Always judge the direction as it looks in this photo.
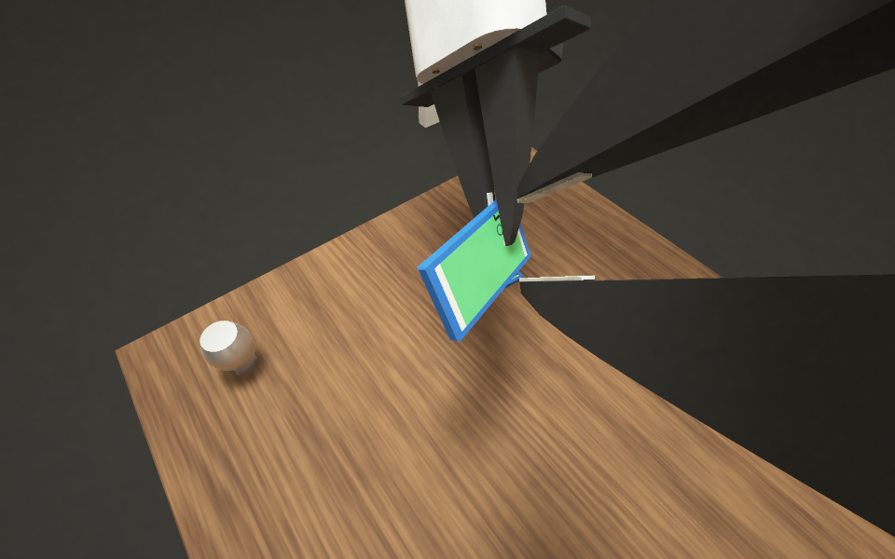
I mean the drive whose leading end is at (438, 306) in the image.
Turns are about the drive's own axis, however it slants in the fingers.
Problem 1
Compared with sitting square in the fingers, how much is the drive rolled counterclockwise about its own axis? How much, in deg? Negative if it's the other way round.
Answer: -2
